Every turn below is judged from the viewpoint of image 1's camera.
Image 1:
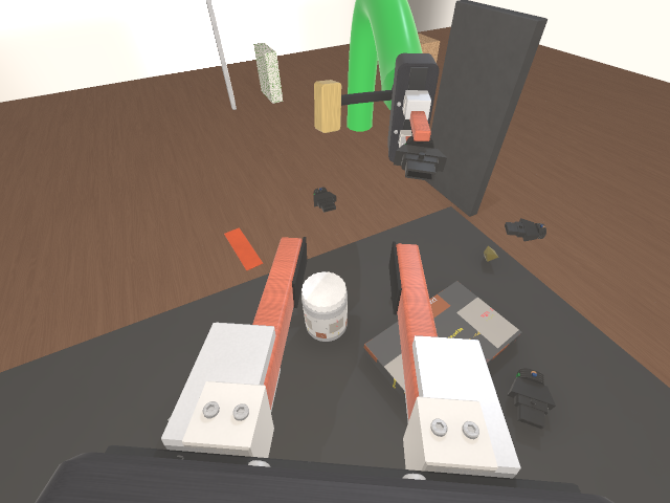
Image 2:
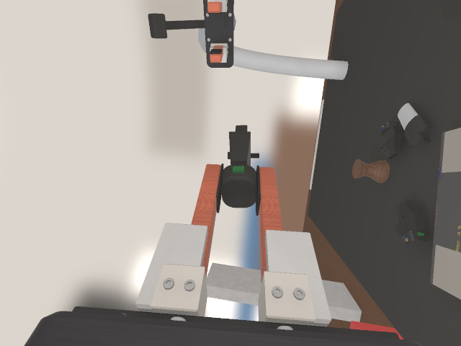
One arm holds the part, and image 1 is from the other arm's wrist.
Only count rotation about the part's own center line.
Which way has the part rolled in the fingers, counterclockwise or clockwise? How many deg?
Clockwise, 4.3°
